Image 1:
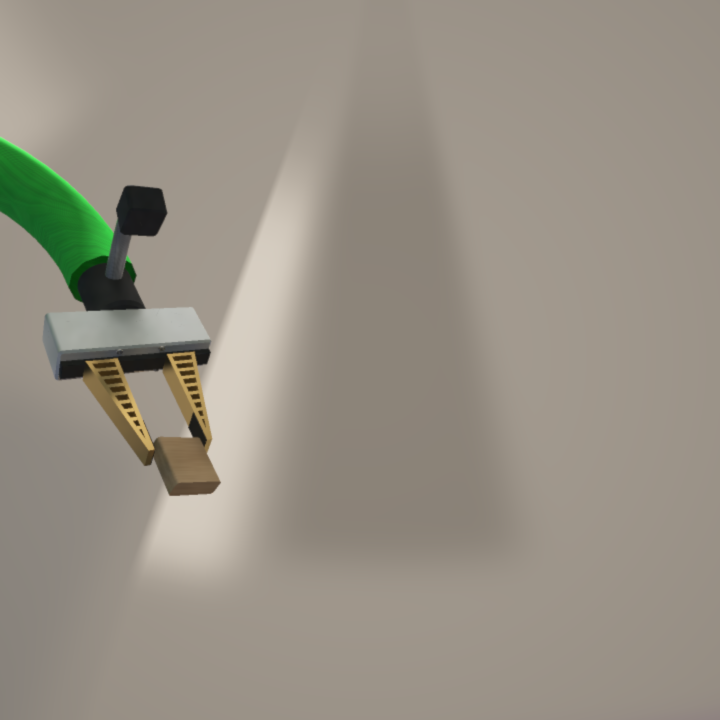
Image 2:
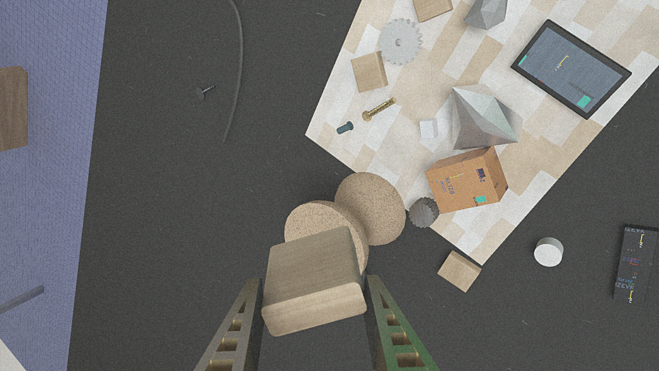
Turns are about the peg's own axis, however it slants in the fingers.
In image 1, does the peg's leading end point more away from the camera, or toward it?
Toward
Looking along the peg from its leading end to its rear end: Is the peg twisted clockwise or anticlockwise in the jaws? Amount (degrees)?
Clockwise, 16.6 degrees
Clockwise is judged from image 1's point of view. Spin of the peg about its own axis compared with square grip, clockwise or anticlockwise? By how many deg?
Clockwise, 16.6 degrees
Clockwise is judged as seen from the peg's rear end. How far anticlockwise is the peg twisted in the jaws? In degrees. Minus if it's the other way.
16.6
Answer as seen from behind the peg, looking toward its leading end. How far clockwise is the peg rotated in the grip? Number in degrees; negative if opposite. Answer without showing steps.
-16.6
